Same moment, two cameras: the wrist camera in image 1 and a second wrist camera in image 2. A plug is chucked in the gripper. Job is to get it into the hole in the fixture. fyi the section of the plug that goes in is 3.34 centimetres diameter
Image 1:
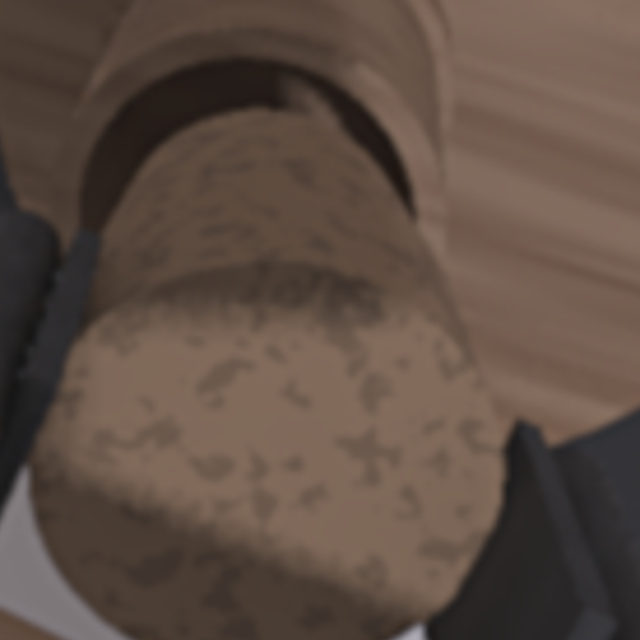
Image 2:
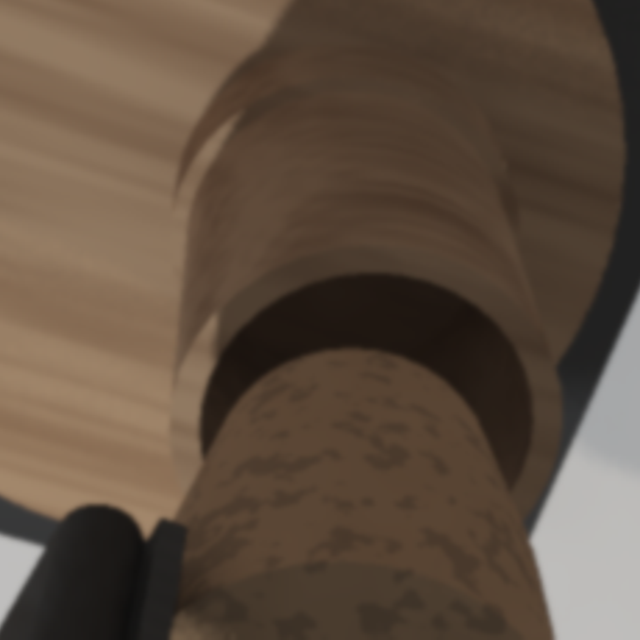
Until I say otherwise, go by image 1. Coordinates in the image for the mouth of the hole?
(246, 221)
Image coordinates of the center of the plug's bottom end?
(260, 244)
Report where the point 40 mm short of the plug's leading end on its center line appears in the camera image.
(264, 470)
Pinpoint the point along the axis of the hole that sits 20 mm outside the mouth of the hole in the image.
(229, 304)
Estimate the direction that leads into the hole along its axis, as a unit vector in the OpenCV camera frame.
[0.07, -0.33, 0.94]
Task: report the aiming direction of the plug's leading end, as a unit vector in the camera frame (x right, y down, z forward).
[-0.01, -0.37, 0.93]
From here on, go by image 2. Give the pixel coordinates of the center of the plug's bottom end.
(351, 479)
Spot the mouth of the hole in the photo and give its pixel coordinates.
(367, 426)
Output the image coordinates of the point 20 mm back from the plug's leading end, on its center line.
(346, 605)
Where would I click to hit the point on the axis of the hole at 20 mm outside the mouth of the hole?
(381, 548)
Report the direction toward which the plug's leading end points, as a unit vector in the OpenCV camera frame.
[0.00, -0.19, 0.98]
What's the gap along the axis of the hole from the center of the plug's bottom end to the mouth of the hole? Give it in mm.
8.1 mm
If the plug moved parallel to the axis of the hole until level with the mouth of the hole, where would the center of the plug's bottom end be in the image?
(347, 433)
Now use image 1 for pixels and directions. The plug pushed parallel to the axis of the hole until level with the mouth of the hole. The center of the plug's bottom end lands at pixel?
(265, 213)
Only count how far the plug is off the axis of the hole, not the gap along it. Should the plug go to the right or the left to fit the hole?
It should go to the left.
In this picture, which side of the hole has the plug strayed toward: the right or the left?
It has strayed toward the right.
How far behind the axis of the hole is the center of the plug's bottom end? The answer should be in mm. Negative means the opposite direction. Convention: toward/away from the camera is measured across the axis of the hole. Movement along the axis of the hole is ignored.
-1.2
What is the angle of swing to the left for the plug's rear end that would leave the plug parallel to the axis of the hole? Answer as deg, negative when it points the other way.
5
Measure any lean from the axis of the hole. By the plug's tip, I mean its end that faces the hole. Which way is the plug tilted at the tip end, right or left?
Left
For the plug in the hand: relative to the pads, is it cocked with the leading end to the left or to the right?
Left
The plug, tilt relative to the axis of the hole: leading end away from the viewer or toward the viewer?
Toward
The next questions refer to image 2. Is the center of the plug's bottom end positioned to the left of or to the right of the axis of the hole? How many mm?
Left, 2.1 mm
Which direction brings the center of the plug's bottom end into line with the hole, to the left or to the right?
Right
